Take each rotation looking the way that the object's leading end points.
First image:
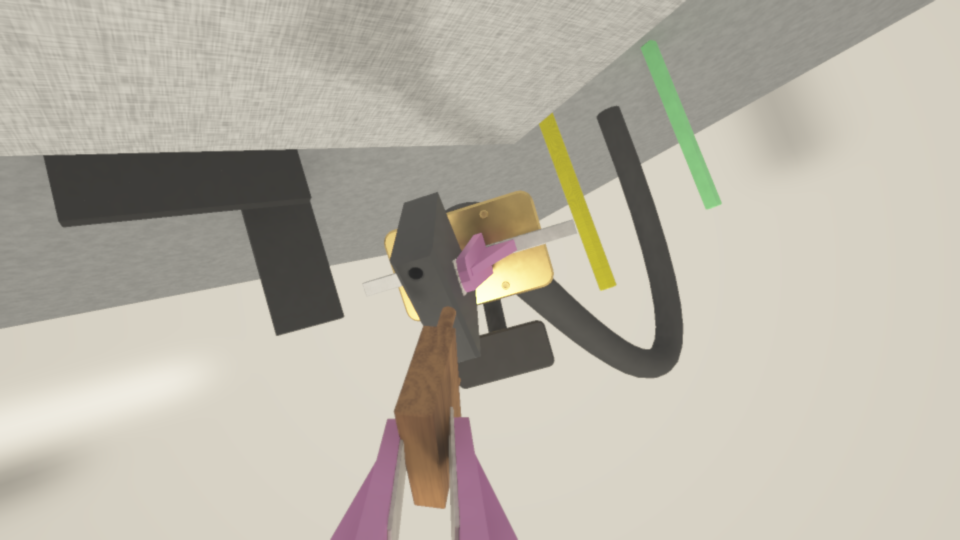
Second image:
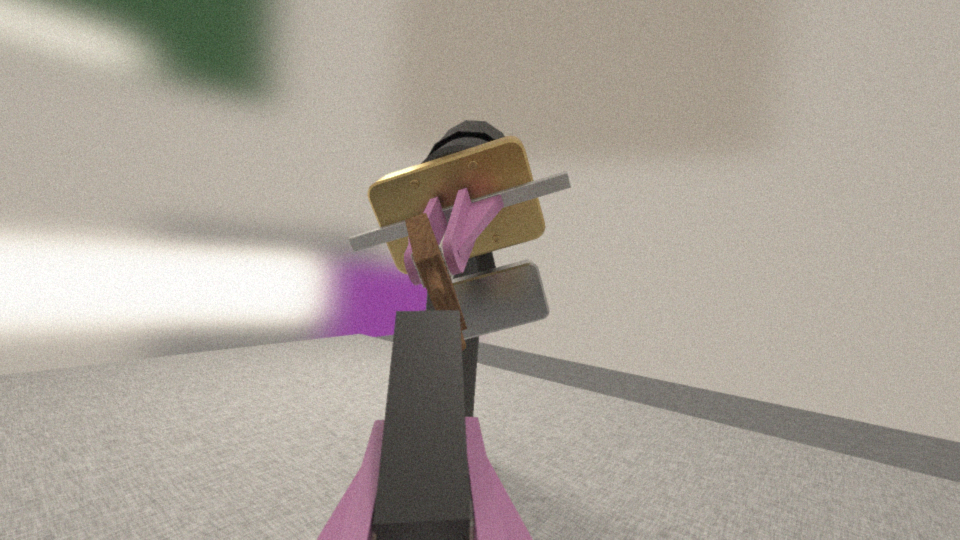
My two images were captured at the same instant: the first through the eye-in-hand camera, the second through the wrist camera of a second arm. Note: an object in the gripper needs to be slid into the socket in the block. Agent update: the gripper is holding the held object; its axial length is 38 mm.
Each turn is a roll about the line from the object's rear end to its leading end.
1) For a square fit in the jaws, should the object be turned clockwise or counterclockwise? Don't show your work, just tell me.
Clockwise
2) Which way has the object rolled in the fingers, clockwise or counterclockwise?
Counterclockwise
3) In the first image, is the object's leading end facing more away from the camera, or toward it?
Away
